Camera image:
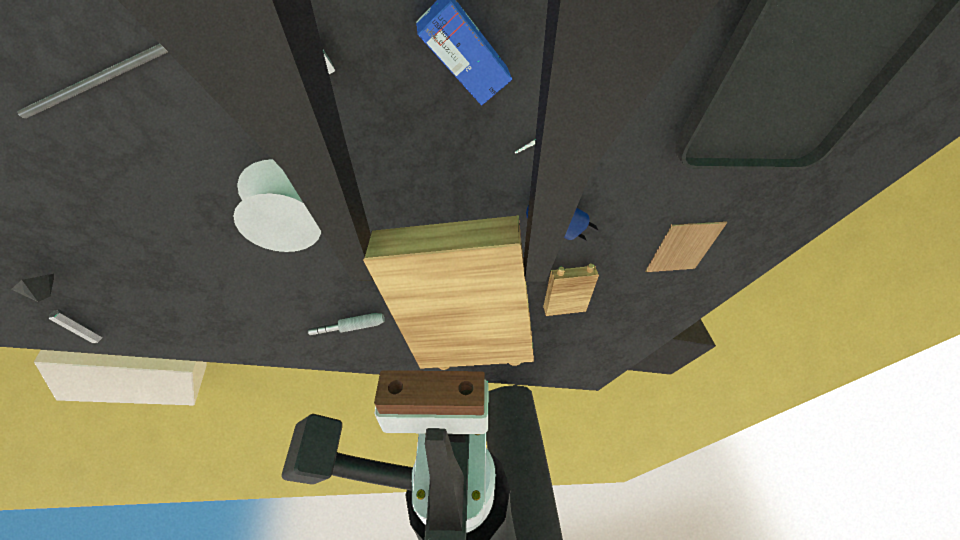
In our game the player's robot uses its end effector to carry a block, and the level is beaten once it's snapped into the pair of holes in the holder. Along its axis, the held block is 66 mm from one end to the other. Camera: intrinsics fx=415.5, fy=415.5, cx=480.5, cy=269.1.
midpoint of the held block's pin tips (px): (479, 361)
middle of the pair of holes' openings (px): (430, 387)
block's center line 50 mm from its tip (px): (453, 276)
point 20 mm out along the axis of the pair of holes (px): (425, 361)
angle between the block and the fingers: 8 degrees
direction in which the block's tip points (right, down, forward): [0.15, 0.66, 0.73]
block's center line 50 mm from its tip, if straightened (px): (478, 275)
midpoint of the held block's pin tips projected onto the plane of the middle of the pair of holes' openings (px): (479, 370)
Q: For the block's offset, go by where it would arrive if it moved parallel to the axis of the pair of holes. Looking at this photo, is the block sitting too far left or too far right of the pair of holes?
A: It's sitting too far right.
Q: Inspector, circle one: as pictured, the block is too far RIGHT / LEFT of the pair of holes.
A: Right
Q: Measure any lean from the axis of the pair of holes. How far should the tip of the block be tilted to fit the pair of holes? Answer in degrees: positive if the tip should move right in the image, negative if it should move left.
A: -8°
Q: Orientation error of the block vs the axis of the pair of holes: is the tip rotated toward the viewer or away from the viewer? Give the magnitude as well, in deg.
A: toward, 1 degree
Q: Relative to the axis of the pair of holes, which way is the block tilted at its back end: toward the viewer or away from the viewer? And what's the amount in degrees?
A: away, 1 degree
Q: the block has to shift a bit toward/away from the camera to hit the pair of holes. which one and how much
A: toward, 4.3 mm
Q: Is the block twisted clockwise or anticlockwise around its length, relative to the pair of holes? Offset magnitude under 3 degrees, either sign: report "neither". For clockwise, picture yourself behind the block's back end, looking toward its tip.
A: neither
